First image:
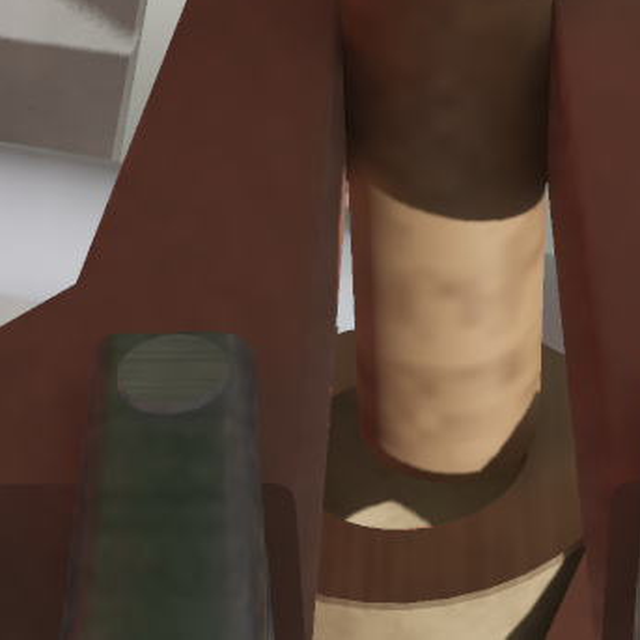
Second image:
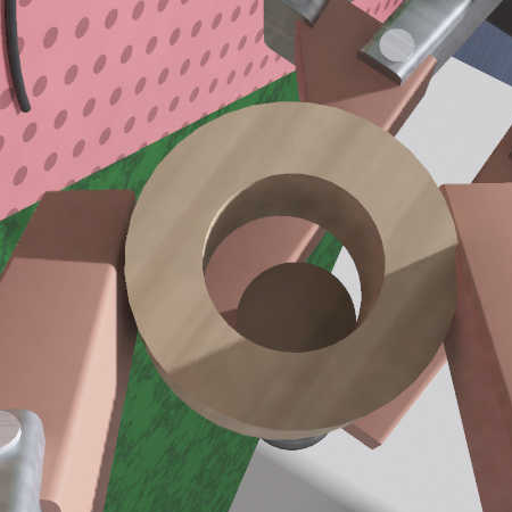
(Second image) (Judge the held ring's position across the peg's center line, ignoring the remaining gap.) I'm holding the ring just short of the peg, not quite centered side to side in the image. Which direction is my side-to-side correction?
Rightward.
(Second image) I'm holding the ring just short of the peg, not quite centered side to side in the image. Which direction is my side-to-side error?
Leftward.
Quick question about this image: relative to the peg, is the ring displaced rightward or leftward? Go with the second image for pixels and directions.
It's displaced leftward.
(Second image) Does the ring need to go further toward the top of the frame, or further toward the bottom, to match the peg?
Further toward the bottom
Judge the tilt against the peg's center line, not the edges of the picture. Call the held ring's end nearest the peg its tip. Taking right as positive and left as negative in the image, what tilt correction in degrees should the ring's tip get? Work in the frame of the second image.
5°
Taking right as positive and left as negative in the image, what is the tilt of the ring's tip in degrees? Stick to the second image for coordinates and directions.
-5°
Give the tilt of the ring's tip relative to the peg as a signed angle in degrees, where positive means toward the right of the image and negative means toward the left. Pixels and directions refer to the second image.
-5°
